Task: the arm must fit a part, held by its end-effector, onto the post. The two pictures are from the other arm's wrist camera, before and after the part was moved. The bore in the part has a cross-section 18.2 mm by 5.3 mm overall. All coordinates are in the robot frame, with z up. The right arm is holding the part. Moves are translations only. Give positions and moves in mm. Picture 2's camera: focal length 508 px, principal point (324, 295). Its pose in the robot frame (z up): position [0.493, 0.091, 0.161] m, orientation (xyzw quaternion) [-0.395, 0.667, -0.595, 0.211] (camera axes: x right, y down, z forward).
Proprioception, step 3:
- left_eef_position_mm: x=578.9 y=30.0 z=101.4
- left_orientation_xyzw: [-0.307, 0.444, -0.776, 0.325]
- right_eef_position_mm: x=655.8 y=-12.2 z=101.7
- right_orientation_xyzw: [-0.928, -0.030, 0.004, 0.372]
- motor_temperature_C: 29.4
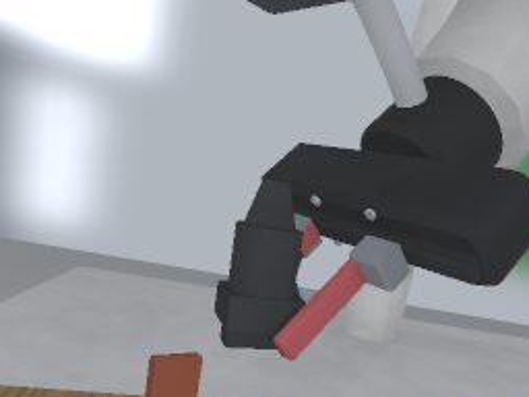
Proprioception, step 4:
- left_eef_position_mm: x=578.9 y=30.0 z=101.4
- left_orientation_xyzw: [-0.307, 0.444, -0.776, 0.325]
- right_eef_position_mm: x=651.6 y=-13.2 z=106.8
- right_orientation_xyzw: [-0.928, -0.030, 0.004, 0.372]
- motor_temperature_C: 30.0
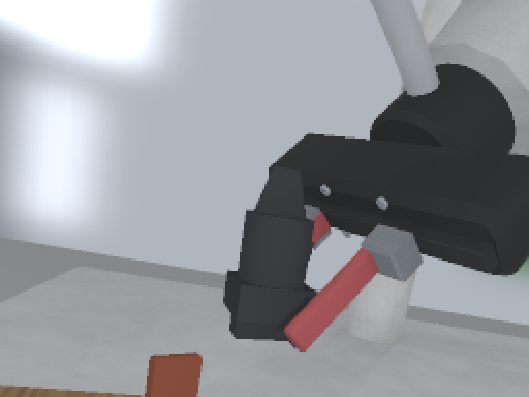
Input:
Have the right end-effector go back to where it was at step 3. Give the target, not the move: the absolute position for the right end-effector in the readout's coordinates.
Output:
x=655.8 y=-12.2 z=101.7
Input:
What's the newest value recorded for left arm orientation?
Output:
[-0.307, 0.444, -0.776, 0.325]
